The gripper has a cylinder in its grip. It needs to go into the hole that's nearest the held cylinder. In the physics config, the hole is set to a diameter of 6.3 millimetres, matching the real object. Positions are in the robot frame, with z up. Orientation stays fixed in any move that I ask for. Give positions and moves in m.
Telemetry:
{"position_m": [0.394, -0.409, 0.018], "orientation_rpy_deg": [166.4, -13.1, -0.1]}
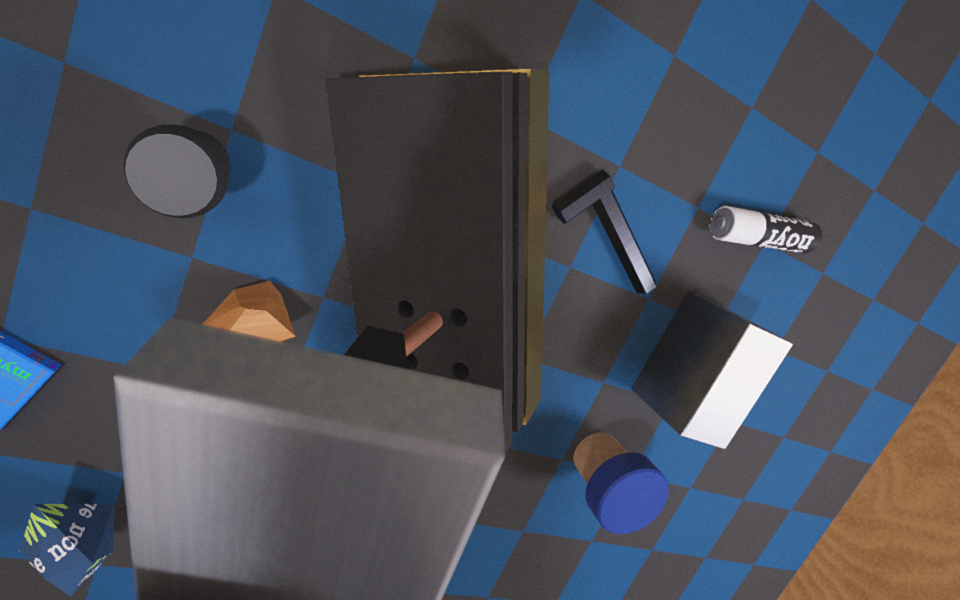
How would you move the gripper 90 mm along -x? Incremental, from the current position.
[-0.090, 0.000, 0.000]

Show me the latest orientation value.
[166.4, -13.1, -0.1]
